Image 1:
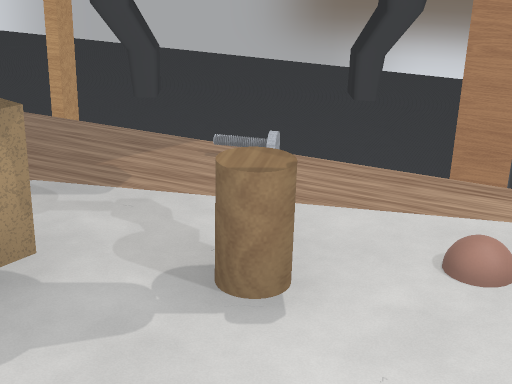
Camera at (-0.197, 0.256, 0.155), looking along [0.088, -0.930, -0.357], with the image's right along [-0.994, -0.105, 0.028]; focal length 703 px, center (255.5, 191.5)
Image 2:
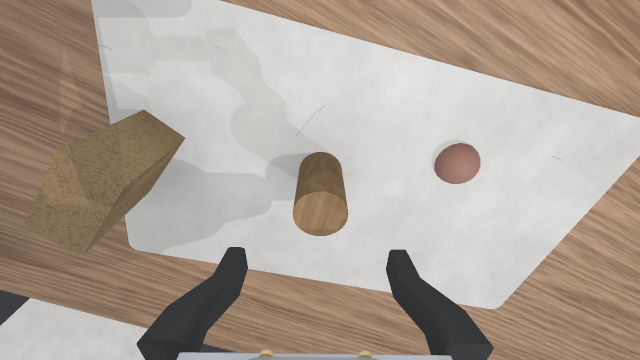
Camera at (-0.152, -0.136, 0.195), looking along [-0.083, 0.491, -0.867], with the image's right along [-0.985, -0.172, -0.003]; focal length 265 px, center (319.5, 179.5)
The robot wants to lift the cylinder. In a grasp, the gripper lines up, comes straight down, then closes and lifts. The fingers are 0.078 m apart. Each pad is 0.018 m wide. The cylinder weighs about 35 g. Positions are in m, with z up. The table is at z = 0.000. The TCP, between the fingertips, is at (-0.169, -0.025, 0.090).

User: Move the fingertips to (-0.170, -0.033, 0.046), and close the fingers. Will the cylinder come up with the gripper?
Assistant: Yes.
